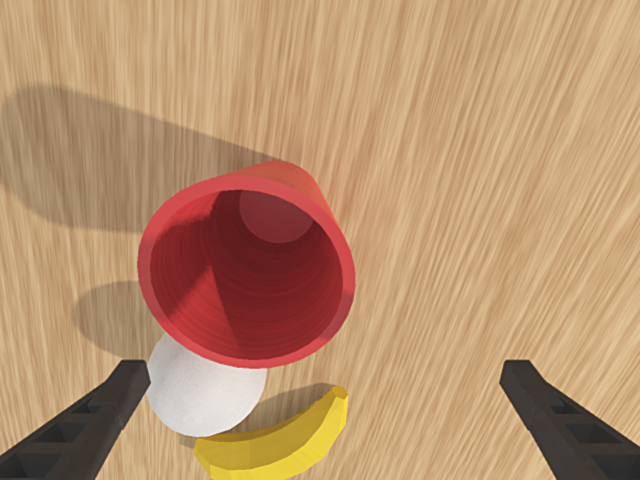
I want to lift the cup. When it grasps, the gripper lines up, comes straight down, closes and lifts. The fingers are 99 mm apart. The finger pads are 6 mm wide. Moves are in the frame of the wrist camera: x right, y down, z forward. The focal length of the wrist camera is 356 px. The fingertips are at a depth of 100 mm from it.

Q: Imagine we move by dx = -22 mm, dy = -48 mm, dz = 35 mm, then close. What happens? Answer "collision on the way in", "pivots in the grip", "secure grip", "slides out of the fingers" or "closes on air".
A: secure grip

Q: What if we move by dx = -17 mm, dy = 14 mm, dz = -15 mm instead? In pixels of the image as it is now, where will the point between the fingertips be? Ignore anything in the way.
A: (254, 452)

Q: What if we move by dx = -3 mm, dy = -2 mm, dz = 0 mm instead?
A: (314, 362)

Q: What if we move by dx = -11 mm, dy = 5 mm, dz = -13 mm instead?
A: (279, 411)

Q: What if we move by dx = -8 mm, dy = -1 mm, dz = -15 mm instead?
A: (292, 389)

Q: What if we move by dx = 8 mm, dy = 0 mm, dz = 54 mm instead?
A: (340, 325)

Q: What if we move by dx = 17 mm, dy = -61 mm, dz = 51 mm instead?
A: (363, 183)
